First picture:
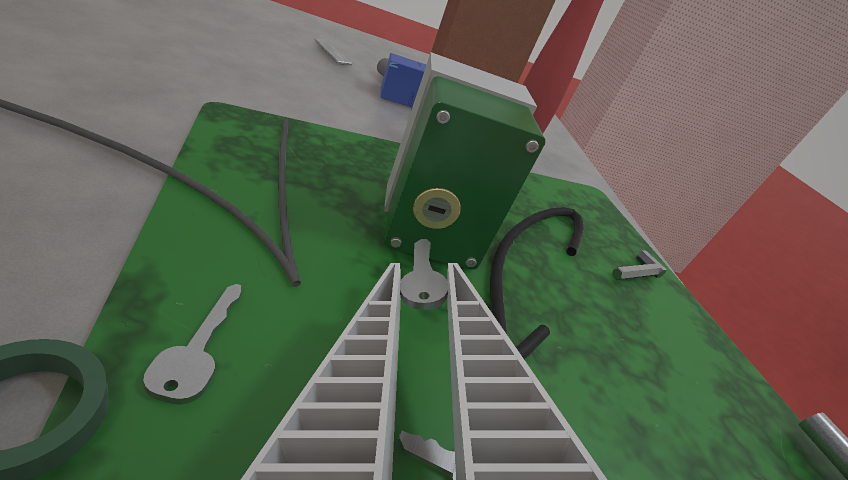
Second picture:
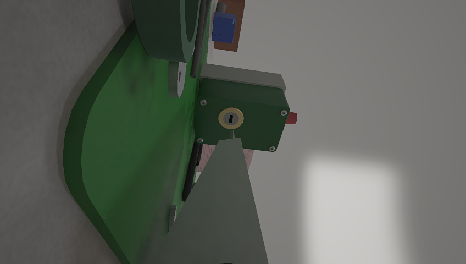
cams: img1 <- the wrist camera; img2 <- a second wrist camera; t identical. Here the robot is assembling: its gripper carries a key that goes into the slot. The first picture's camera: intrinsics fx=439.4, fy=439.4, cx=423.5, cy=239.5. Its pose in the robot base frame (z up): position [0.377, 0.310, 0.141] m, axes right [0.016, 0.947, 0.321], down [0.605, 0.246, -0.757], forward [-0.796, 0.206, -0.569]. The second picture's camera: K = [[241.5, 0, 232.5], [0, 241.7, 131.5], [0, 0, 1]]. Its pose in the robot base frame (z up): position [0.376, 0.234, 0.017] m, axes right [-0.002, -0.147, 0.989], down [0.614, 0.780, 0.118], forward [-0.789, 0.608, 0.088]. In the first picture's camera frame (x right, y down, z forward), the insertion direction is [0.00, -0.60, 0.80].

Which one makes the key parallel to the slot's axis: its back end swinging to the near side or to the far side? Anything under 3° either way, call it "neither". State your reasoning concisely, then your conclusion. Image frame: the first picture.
Tip at (423, 241)
30 mm back along its center line: (423, 289)
If it were straight, that would be at (423, 289)
The difference has a component of 0.0 px to the near side
At about 1.96 px/mm, that's 0.0 / 1.96 = 0.0 mm
Its back end leans asin(0.0 / 30) = 0° that way
=> neither

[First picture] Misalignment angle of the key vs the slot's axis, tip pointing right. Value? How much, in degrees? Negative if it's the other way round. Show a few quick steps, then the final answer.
Tip at (423, 241)
30 mm back along its center line: (423, 289)
If it were straight, that would be at (423, 289)
The difference has a component of 0.0 px left
At about 2.67 px/mm, that's 0.0 / 2.67 = 0.0 mm
Its back end leans asin(0.0 / 30) = 0° that way
=> 0

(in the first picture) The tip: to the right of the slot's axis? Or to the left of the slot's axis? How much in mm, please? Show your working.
Tip at (423, 241), slot at (436, 209)
Gap along the axis ≈ 28.6 mm
Pushed straight in, it lands at (423, 205)
Its miss has a component of 12.8 px left
Scale that way ≈ 2.07 px/mm
Offset = 12.8 / 2.07 = 6.2 mm
=> left, 6.2 mm

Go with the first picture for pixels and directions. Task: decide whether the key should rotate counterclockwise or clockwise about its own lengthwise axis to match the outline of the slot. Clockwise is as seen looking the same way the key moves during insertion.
clockwise

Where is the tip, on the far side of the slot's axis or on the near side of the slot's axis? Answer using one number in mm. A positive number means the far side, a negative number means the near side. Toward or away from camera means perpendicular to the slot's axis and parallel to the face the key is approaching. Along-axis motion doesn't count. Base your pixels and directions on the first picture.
-2.6

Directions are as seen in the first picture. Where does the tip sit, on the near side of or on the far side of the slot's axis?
near side
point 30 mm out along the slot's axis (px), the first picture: (438, 247)
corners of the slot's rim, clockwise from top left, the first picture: (429, 205), (446, 209), (444, 214), (427, 209)
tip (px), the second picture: (232, 132)
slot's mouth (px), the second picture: (230, 118)
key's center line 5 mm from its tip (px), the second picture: (232, 136)
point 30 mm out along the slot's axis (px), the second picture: (230, 140)
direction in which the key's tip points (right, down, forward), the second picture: [0.00, -0.60, 0.80]
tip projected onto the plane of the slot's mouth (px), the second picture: (232, 112)

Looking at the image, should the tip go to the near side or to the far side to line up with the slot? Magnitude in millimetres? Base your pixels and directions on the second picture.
far side, 6.6 mm

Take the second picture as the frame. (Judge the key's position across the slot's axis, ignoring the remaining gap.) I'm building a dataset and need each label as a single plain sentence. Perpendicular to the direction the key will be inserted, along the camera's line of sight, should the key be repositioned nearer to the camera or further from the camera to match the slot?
It should be repositioned further from the camera.
